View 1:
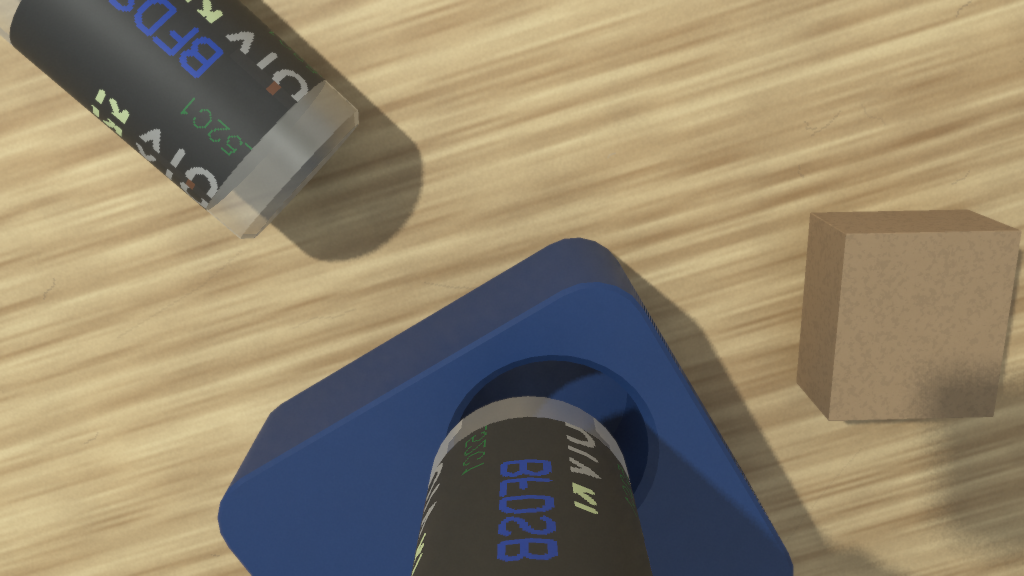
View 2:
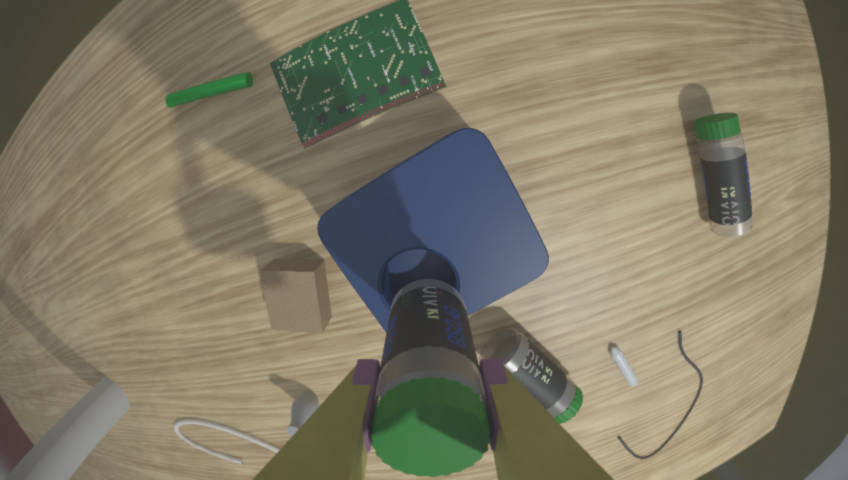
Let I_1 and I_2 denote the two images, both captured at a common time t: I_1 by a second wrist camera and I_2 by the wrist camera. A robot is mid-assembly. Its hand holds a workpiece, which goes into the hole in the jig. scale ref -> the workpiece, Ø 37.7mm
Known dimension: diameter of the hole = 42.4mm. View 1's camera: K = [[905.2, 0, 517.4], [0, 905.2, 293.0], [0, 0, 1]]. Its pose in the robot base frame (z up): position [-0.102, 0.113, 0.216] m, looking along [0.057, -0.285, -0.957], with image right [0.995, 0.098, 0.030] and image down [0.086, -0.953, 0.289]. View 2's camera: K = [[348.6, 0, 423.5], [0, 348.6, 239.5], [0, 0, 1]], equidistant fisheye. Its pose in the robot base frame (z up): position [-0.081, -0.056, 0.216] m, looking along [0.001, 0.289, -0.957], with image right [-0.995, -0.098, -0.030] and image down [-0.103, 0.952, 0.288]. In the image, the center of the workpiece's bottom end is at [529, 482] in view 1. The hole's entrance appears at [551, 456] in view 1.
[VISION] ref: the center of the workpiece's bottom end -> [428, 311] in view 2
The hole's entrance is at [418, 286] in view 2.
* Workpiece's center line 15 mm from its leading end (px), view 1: [530, 524]
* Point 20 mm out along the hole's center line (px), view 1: [558, 503]
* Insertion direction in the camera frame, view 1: [-0.03, -0.29, 0.96]
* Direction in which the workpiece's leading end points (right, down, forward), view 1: [0.00, -0.29, 0.96]
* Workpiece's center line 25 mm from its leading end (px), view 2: [428, 338]
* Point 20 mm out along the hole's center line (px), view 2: [416, 303]
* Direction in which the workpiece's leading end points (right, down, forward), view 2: [0.00, -0.29, 0.96]
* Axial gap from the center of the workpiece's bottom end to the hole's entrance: 19.9 mm
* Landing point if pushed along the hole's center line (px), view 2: [428, 294]
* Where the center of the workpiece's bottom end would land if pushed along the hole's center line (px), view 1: [525, 436]
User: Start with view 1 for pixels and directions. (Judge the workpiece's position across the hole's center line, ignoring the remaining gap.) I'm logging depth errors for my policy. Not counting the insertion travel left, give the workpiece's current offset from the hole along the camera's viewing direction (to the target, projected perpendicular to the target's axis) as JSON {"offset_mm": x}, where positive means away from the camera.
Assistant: {"offset_mm": -5.2}
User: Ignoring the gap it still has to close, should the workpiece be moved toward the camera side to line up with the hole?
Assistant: No
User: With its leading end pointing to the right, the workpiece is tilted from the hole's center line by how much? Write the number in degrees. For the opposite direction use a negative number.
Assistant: 2
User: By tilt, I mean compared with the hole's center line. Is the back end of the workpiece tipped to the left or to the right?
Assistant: left
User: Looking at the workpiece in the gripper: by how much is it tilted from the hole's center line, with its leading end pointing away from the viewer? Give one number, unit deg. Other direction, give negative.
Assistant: 0
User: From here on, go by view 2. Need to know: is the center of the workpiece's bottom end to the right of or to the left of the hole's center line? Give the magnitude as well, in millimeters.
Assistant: 6.0 mm right
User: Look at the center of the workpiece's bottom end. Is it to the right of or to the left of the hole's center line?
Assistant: Right
